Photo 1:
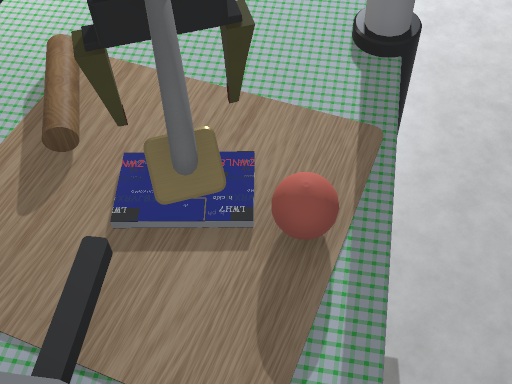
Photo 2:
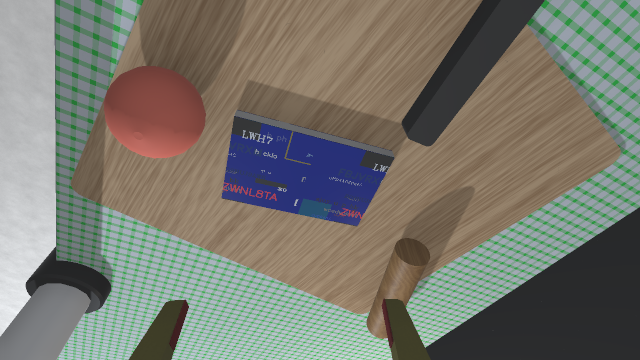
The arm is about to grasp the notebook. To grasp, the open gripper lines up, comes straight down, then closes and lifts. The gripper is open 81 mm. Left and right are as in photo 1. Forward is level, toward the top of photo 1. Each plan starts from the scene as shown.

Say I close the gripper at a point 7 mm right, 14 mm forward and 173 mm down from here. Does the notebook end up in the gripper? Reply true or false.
false

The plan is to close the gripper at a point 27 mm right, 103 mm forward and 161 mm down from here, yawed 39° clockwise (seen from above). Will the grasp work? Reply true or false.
false

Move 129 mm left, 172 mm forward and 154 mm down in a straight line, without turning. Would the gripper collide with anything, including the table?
Yes.
